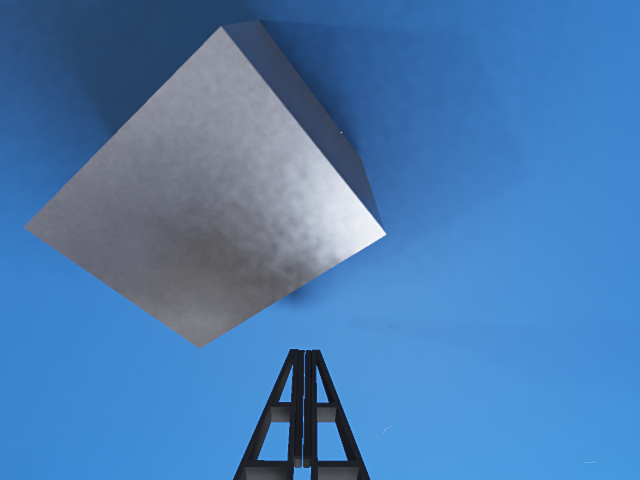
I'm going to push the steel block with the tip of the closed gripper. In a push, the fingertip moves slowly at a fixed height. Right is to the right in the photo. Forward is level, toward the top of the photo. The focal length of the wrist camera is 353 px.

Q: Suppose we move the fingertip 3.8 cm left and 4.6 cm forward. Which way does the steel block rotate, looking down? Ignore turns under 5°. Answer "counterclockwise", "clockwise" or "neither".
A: clockwise
